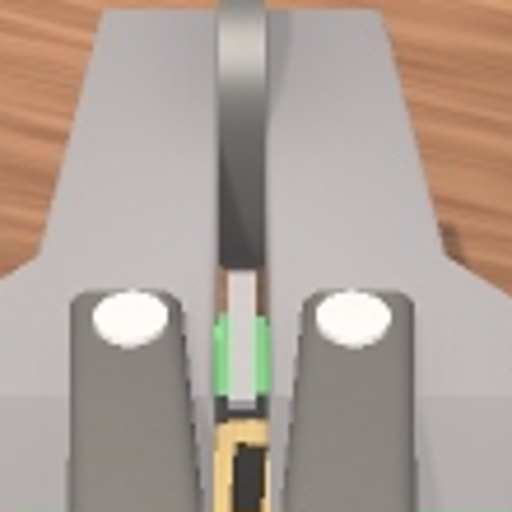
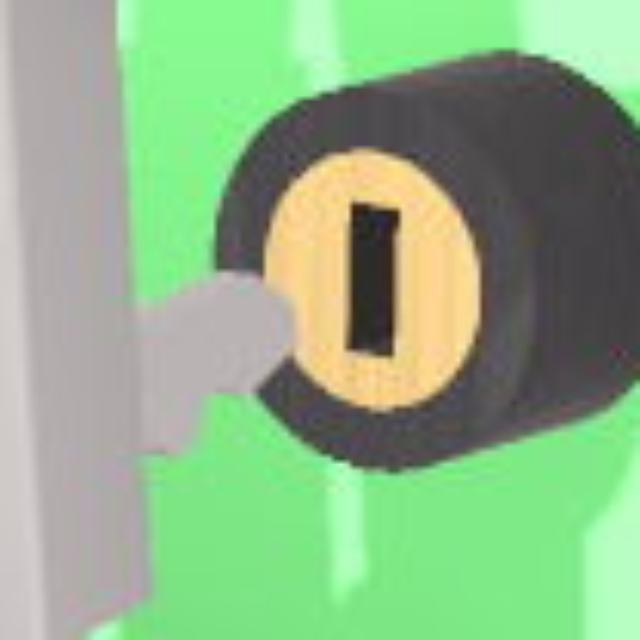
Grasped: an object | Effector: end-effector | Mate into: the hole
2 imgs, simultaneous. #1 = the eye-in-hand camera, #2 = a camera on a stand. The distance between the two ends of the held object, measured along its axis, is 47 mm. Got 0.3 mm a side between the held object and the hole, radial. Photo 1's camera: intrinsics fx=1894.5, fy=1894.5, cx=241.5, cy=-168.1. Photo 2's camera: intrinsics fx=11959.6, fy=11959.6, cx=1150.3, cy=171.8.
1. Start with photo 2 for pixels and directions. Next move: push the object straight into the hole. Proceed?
No. Swing the object's rear end 7° toward the top of the picture and 3° nearer to the camera, pivoting on its tip. Turn it 4° clockwise, as seen from its rear end. Move the object 0.9 mm toward the top of the picture. Then slide it straight in.
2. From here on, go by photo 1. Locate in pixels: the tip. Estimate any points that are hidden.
(242, 400)
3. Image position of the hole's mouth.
(248, 477)
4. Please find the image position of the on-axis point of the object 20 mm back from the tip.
(242, 210)
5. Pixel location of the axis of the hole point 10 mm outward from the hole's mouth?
(247, 400)
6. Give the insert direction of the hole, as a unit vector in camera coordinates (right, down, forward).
[0.01, 0.85, 0.52]
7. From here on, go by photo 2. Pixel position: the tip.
(277, 323)
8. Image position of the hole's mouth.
(372, 279)
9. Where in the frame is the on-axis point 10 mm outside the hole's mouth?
(259, 310)
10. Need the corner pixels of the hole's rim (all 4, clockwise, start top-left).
(350, 200), (399, 208), (395, 359), (346, 350)
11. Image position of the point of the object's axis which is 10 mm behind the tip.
(161, 382)
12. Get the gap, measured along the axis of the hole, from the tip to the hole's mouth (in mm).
9.1
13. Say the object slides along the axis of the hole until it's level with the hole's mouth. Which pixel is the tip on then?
(381, 295)
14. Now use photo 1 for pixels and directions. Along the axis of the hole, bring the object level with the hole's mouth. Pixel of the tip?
(243, 470)
